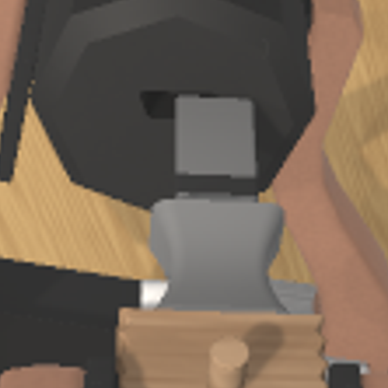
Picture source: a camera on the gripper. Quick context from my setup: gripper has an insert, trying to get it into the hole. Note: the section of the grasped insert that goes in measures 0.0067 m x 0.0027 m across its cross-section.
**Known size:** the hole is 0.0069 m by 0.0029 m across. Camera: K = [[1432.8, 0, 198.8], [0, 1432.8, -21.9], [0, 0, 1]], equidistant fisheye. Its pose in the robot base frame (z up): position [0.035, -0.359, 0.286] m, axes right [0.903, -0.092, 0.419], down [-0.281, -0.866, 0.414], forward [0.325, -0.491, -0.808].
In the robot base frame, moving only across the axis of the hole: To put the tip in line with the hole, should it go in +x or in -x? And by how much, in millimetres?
-x, 2.7 mm
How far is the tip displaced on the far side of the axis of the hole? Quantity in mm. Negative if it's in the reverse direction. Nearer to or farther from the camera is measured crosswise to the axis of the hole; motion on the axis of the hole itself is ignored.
-0.1
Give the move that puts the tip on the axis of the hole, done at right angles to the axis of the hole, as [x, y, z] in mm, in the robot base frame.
[-2.7, 0.2, -1.3]
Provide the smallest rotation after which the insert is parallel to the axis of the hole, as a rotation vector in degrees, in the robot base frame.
[-9, 0, -4]
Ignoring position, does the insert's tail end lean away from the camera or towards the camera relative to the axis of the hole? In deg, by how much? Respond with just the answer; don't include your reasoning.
away, 10°
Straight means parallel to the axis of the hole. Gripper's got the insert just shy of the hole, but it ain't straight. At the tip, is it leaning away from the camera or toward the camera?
Toward
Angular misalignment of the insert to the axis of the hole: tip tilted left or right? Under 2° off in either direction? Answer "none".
none
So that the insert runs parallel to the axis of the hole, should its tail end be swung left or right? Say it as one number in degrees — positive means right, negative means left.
-1
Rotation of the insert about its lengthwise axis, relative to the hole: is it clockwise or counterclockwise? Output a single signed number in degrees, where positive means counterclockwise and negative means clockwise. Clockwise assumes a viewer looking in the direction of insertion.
-2
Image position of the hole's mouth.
(178, 105)
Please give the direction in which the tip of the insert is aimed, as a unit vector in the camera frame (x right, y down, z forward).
[-0.01, -0.64, 0.77]
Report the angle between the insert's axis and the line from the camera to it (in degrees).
45°
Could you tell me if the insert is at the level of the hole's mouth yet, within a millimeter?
yes
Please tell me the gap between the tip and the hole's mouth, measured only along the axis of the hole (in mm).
0.4 mm
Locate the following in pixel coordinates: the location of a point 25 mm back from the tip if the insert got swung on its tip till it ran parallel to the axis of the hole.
(216, 301)
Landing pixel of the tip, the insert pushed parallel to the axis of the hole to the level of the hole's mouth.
(213, 105)
